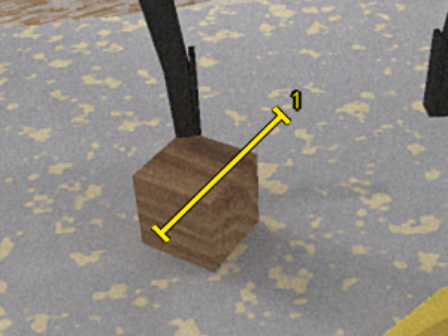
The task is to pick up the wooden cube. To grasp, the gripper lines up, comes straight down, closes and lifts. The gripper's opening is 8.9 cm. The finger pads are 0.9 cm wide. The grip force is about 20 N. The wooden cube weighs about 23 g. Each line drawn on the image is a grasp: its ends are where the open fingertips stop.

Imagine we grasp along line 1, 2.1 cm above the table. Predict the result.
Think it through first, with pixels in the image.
Open fingertips: (160, 233) and (281, 115)
Way in: clear.
The fingers overlap it by 1.3 cm from their tips.
Width at the pads: 3.3 cm
Once gripped, the pads press on it head-on.
Weight: about 23 g
Center of mass: (198, 199), 0.2 cm horizontally from the middle of where it's gripped
The pads can hold that.
Answer: It's held firmly, and lifts cleanly.
